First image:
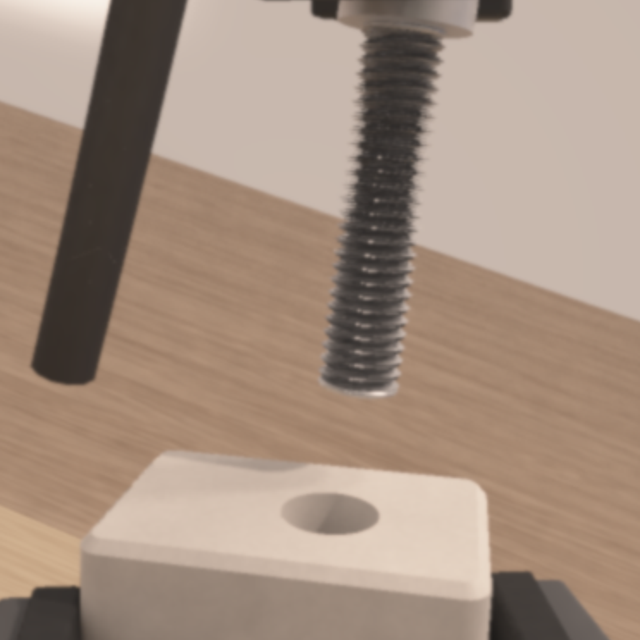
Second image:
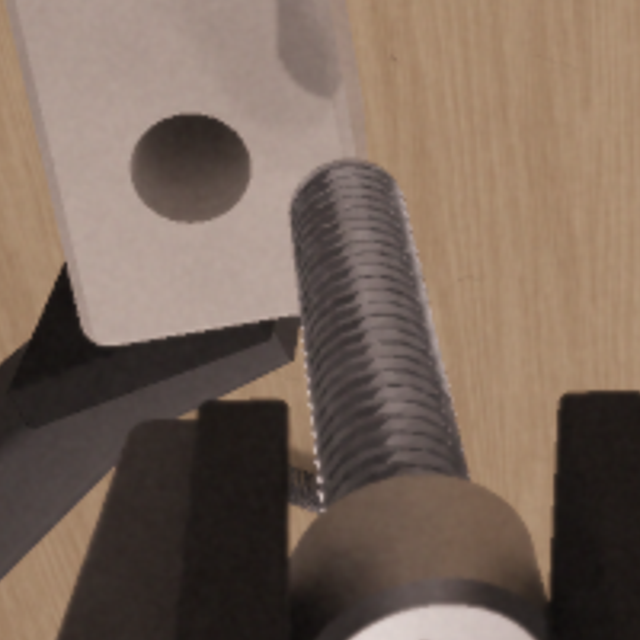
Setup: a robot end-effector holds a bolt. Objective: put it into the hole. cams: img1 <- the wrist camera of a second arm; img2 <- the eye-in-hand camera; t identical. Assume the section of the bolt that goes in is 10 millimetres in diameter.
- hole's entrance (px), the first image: [329, 512]
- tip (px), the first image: [357, 388]
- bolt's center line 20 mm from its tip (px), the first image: [378, 223]
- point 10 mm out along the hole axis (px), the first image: [333, 424]
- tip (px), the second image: [346, 206]
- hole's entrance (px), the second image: [190, 168]
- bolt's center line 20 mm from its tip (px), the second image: [371, 352]
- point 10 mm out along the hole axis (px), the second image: [183, 223]
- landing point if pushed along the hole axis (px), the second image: [343, 153]
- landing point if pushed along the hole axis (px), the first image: [353, 467]
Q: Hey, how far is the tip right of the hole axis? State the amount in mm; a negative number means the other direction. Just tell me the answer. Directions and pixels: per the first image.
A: +3
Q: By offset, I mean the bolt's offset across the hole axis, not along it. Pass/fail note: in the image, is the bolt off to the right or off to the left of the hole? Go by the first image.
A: Off to the right
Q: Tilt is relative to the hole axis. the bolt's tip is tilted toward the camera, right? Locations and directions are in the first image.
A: yes
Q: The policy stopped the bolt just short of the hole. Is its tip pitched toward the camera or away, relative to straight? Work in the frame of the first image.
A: Its tip is pitched toward the camera.
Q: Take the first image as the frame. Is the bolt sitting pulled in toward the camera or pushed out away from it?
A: Pushed out away from the camera, 13 mm.
